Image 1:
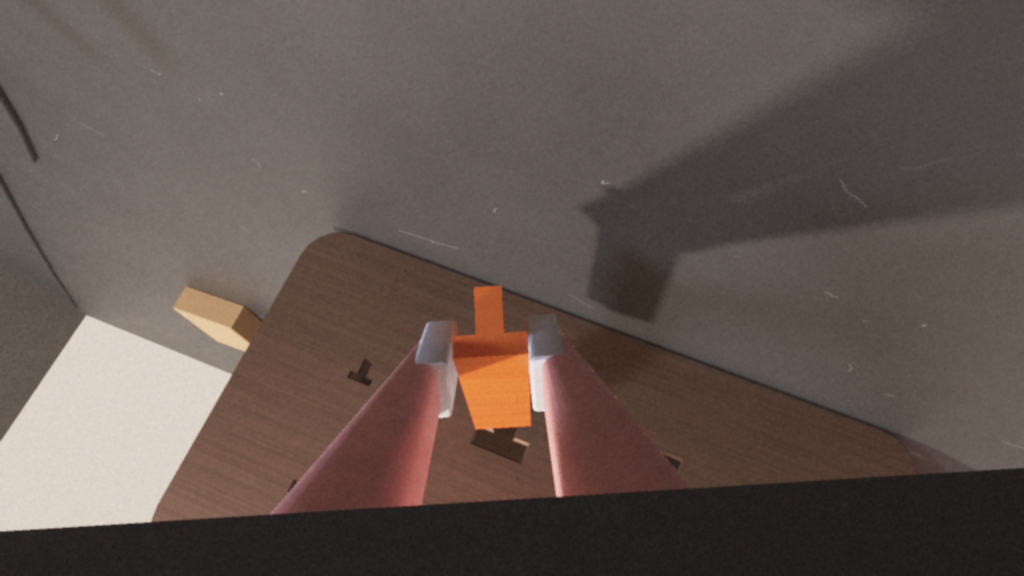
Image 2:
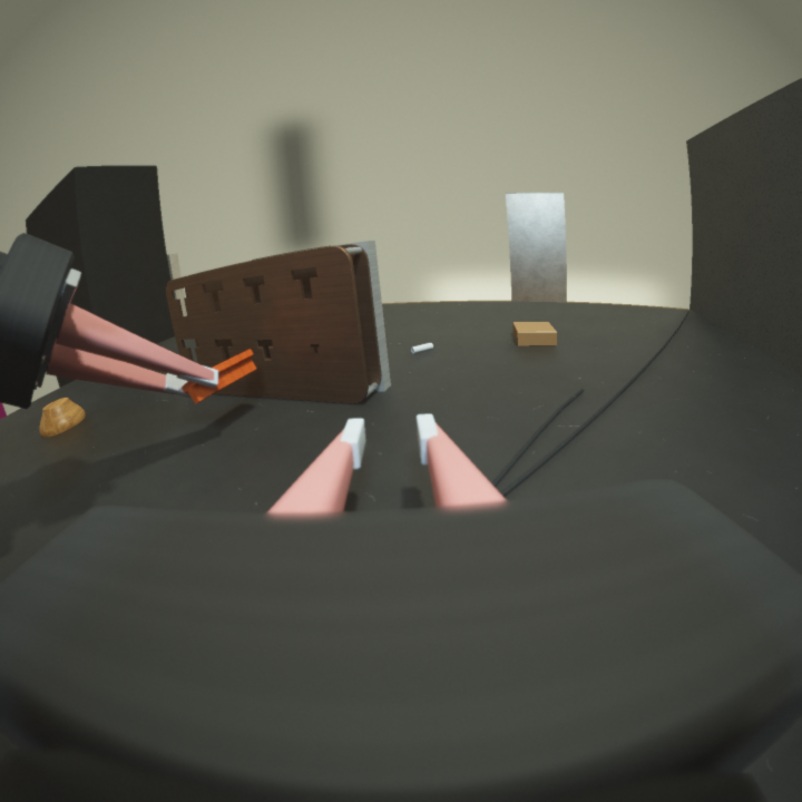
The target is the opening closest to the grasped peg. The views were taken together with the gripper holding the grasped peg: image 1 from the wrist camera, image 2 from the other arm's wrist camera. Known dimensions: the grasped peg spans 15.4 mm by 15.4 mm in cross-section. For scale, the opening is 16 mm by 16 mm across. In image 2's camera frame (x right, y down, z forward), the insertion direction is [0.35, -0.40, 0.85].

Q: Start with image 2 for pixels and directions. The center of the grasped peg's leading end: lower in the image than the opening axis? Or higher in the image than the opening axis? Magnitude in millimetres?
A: 2.6 mm lower

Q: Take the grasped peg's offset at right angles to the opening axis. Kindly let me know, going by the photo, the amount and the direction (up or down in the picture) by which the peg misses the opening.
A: Down, 2.6 mm

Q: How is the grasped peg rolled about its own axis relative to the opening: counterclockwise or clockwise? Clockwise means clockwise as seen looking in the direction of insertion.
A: Counterclockwise

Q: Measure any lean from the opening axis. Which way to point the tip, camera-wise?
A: Toward the camera.

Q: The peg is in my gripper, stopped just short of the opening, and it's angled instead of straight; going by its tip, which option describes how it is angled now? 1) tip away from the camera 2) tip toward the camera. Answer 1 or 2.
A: 1

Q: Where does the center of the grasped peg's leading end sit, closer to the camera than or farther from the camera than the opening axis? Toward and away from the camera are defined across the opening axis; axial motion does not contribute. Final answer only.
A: Closer

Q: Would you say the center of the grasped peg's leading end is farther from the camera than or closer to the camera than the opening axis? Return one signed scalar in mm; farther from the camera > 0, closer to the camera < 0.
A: -1.4
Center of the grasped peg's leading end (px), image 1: (501, 400)
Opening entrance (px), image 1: (506, 428)
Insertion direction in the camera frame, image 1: [0.00, 0.40, 0.92]
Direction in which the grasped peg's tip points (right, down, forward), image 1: [0.03, 0.40, 0.91]
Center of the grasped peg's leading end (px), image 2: (249, 361)
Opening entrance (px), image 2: (265, 350)
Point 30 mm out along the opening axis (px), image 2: (241, 361)
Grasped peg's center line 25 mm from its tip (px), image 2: (228, 372)
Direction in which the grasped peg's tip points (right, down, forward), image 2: [0.32, -0.40, 0.86]
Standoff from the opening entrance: 23.4 mm
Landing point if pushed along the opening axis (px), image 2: (268, 352)
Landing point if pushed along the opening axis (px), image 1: (502, 419)

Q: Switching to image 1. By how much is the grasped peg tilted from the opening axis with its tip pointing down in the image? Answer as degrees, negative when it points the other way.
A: 1
